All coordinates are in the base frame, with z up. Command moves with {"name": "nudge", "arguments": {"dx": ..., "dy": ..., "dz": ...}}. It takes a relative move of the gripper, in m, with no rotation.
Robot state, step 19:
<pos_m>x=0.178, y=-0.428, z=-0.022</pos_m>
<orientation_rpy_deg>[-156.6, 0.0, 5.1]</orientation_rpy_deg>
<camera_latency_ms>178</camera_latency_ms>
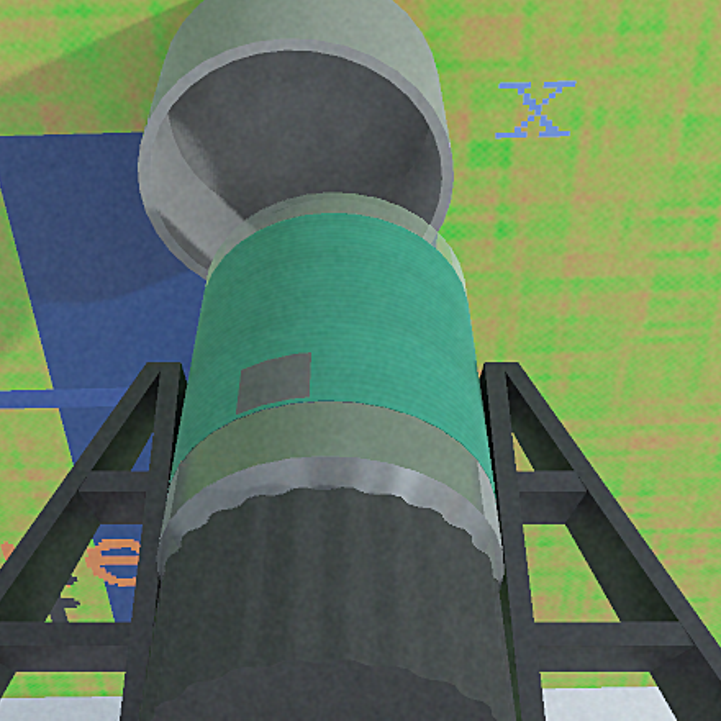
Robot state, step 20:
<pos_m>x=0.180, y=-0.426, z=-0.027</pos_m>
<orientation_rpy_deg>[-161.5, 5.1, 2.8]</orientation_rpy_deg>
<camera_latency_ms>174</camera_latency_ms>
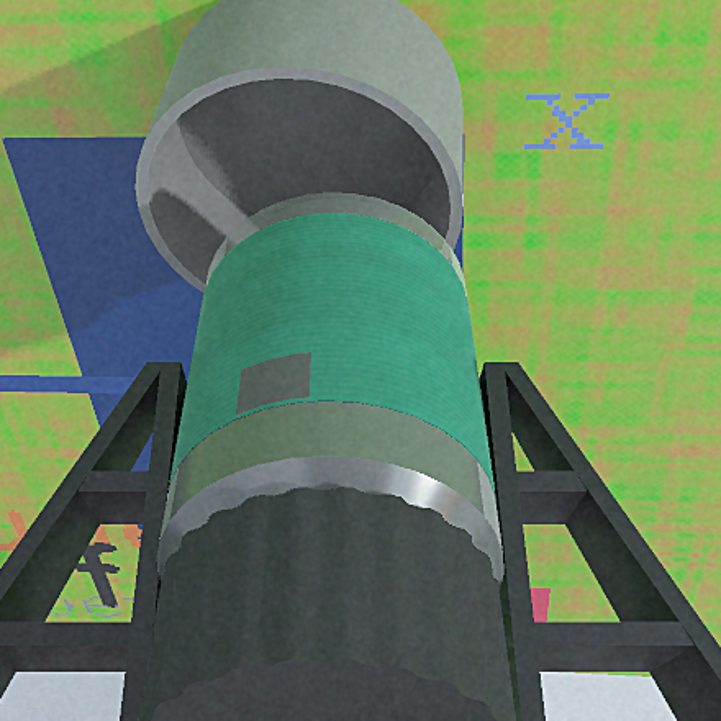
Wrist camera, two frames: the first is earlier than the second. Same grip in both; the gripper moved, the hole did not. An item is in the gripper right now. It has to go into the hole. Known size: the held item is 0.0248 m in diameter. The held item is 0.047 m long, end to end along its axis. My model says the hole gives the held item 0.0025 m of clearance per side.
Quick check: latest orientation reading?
[-161.5, 5.1, 2.8]
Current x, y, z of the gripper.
x=0.180, y=-0.426, z=-0.027
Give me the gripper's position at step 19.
x=0.178, y=-0.428, z=-0.022
